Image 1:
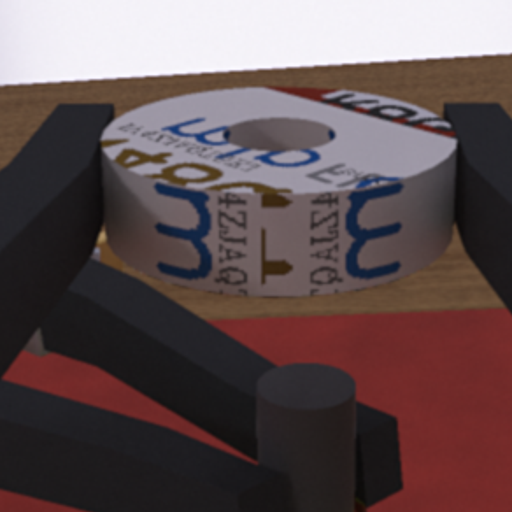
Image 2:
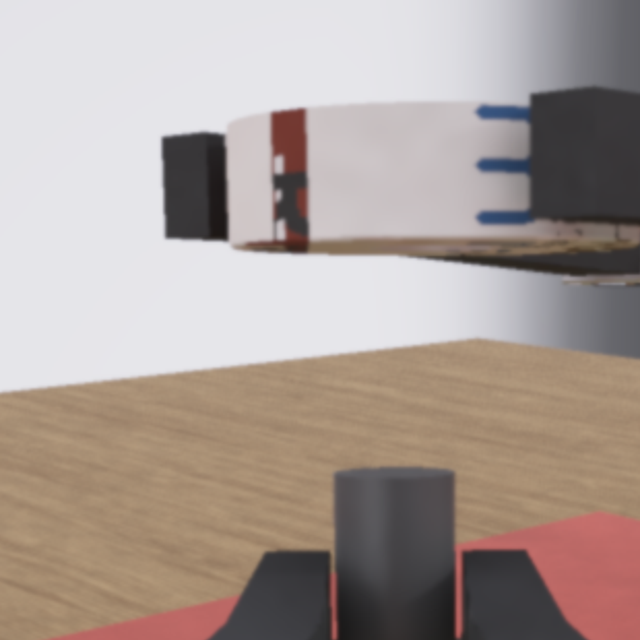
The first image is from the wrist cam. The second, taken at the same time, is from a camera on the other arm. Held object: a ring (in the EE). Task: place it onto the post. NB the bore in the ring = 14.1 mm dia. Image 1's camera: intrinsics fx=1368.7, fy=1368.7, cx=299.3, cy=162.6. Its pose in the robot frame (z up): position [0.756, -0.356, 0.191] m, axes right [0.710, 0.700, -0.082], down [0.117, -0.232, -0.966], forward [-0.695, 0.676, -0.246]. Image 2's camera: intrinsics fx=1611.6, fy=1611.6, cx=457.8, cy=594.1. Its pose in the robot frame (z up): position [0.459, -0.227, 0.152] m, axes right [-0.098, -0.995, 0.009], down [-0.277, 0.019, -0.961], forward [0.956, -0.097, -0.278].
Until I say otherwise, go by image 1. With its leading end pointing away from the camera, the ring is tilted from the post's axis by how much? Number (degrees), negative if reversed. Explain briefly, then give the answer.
If it were straight, the ring would be seen about 69° from end-on
It's seen about 69° from end-on
Its rear end leans 69 - 69 = 0°
So: 0

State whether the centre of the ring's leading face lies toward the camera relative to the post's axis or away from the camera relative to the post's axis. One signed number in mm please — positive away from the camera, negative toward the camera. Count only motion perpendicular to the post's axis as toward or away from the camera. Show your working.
Image 1: leading end at x=279, y=227, post at x=306, y=385
Image 2: leading end at x=435, y=248, post at x=394, y=472
Let g be the gap along the axis, d the offset away from image 1's camera, and s the offset to the right in image 1
s ≈ -3.5 mm
In image 1 it looks 19.7 mm out along the axis: 0.88 g + 0.47 d = 19.7
In image 2 it looks 4.8 mm across the axis (right is positive): -0.67 d - 0.74 s = 4.8
Solving: g = 24.1 mm, d = -3.3 mm
So: -3.3
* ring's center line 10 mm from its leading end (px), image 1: x=279, y=152
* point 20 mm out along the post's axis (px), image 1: x=307, y=247
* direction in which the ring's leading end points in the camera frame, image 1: [0.00, 0.95, 0.32]
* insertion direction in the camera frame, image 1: [0.00, 0.95, 0.32]
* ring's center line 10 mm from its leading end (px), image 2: x=434, y=152
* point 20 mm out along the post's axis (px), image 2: x=391, y=286
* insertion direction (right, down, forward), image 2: [0.01, 0.99, 0.17]
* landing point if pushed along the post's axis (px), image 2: x=438, y=471
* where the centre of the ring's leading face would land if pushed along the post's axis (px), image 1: x=280, y=397

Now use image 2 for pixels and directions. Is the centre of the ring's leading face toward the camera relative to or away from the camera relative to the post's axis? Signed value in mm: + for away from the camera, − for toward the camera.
0.1
